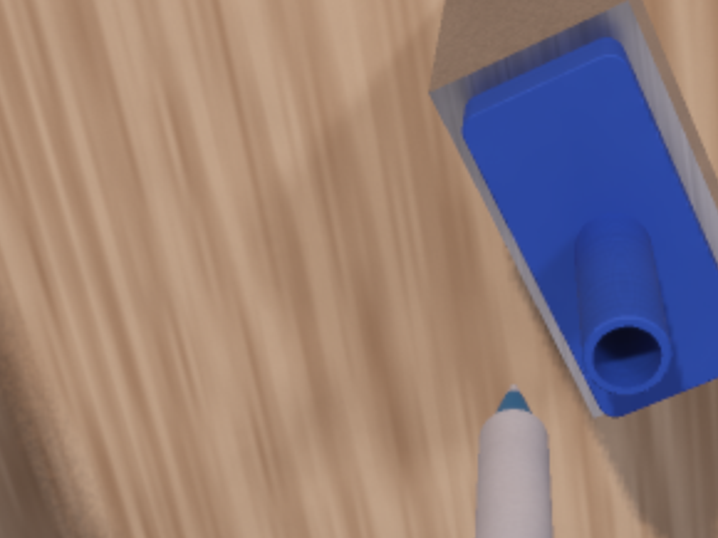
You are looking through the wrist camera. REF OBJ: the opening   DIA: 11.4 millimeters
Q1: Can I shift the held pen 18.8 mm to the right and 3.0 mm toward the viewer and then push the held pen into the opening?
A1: Not yet. Swing the held pen's back end 4° away from the viewer, pivoting on its leading end. Then make that move, and slide it straight in.
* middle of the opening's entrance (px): [627, 357]
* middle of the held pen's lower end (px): [513, 386]
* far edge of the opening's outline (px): [628, 387]
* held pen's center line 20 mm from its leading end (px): [513, 442]
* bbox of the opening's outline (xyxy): [592, 326, 661, 387]
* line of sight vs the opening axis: 28°
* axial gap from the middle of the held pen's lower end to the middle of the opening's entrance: 2.1 mm
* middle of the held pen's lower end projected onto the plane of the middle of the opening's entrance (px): [513, 380]
